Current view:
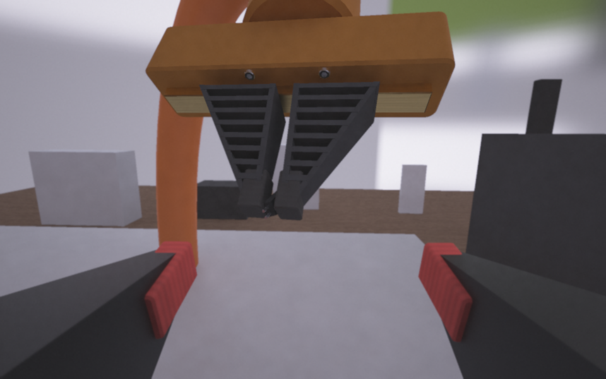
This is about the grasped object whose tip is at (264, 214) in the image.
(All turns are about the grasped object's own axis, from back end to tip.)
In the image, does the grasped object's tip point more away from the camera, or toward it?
Toward
